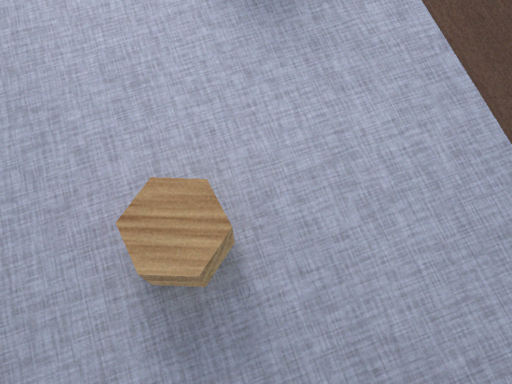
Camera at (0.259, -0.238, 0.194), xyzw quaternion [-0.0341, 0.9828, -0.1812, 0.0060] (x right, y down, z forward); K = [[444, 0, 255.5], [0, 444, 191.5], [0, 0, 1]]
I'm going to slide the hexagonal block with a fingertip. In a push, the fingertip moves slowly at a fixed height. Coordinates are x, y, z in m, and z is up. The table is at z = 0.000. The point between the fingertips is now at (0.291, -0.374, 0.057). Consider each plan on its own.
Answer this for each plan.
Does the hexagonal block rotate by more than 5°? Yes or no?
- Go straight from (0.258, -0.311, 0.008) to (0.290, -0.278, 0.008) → Yes
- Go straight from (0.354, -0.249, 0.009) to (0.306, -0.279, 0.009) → No
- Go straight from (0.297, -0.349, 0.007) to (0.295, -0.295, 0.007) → No
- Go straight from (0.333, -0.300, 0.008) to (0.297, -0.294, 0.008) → Yes
